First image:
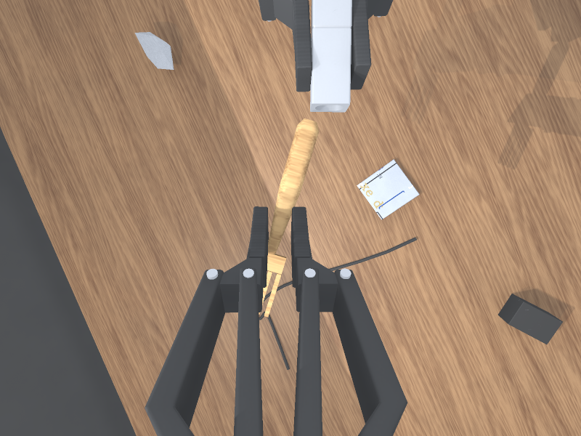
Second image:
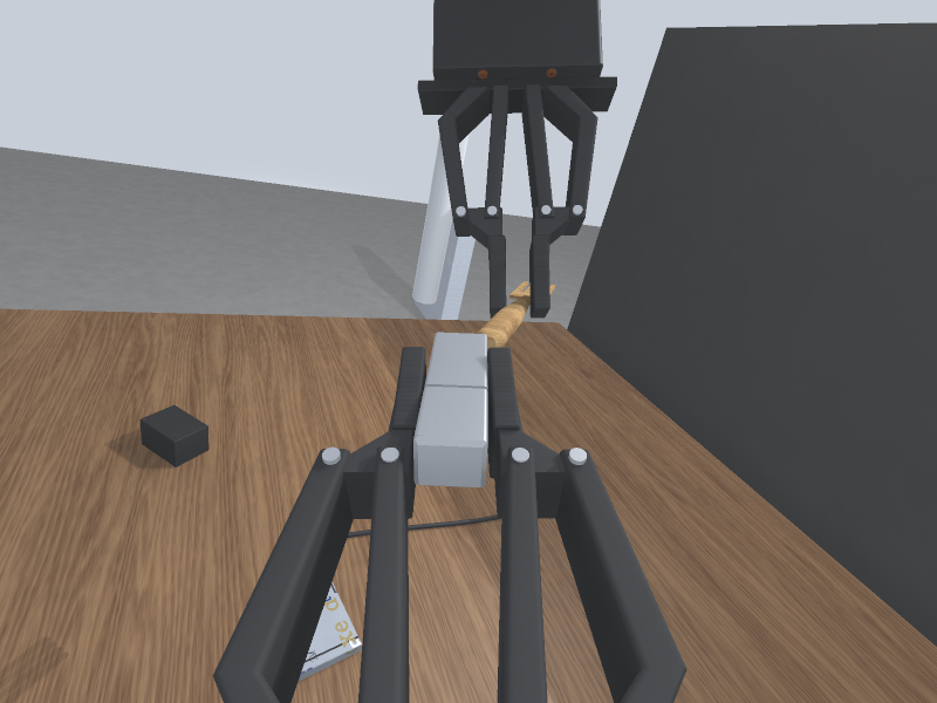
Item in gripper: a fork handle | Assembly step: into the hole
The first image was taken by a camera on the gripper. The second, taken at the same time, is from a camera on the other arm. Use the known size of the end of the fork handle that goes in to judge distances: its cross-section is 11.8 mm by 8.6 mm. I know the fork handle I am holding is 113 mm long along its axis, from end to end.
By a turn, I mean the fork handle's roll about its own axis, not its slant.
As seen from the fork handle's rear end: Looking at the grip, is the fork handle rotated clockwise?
no
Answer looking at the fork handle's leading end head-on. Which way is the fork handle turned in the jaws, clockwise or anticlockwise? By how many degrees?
4° clockwise
